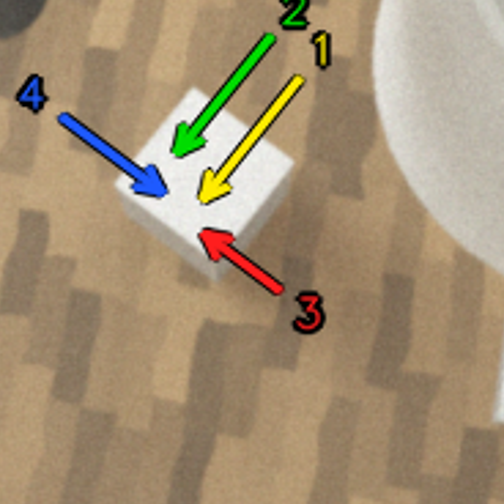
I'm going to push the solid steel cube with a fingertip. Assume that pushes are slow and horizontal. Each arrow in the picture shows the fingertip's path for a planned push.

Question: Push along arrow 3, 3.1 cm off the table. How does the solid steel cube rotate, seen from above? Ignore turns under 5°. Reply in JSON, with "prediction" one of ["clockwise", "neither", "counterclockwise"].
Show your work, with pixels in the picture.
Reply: The push goes from (278, 289) to (205, 234).
In the picture, it goes mostly left.
The center of mass is at (205, 189). Projected to the push's height, it's at (205, 182).
The push's line passes below the center of mass.
Pushing left, below the center of mass, turns it clockwise.
Answer: {"prediction": "clockwise"}
